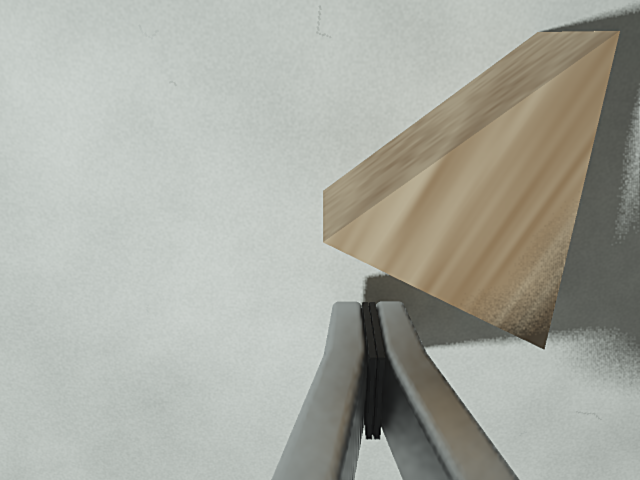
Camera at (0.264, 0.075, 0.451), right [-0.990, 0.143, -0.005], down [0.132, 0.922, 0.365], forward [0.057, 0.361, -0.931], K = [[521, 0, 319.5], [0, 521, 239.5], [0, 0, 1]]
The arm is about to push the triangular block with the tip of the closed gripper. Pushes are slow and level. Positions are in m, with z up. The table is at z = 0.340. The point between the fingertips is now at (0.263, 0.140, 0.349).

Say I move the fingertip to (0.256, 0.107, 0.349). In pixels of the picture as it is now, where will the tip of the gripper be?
(384, 198)

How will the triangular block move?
It slides, and turns clockwise by about 25° (seen from above).

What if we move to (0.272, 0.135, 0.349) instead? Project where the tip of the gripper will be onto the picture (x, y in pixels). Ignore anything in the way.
(322, 327)

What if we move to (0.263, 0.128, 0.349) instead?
(361, 294)

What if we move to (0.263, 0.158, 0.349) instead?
(375, 405)

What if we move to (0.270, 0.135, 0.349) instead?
(331, 325)
